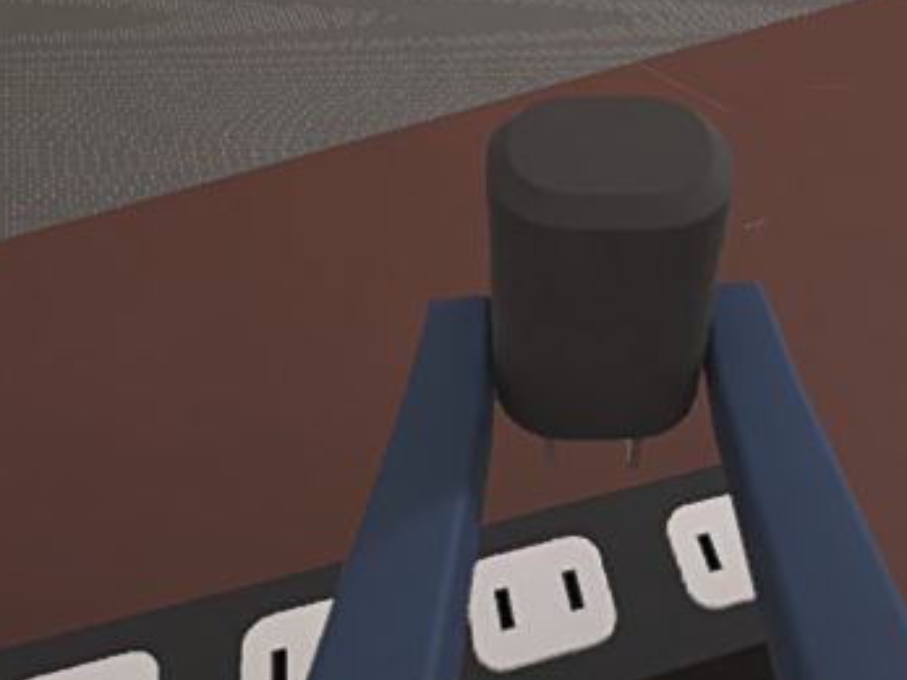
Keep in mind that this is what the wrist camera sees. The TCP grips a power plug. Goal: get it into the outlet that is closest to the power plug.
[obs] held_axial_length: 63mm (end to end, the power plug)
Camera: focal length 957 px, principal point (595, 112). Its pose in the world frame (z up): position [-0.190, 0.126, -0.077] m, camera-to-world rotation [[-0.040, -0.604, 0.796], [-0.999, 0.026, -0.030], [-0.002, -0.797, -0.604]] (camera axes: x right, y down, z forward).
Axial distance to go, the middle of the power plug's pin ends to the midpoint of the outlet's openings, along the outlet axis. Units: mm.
42.9 mm

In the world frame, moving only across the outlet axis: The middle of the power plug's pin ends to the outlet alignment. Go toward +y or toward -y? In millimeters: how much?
+y, 9.7 mm

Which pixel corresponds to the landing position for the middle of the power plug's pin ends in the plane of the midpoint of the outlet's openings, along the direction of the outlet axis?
(592, 589)

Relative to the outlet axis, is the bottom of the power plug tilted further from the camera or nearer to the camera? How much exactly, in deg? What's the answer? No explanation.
further, 1°

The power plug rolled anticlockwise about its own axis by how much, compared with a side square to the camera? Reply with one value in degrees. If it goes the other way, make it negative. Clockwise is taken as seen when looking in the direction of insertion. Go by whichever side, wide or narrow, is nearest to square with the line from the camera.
5

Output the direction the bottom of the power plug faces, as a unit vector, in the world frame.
[0.02, 0.04, -1.00]

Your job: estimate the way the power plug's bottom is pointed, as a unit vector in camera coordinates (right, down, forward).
[-0.04, 0.78, 0.62]

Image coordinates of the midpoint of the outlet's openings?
(539, 599)

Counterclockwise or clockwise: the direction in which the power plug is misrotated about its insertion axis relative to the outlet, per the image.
clockwise

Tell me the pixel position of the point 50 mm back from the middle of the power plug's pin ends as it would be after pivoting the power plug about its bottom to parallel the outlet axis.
(589, 215)

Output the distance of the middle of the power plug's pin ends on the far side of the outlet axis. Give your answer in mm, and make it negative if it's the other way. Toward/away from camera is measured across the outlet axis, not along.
1.1

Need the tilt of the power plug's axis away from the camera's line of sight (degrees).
32°

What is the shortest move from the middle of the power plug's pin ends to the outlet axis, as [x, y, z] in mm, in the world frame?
[-1.4, 9.7, 0.0]

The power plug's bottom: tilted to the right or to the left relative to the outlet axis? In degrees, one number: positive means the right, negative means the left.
-2

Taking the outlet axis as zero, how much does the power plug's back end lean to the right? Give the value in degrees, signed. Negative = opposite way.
2

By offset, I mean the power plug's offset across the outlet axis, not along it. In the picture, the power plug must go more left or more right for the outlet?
More left

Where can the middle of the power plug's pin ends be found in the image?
(591, 451)
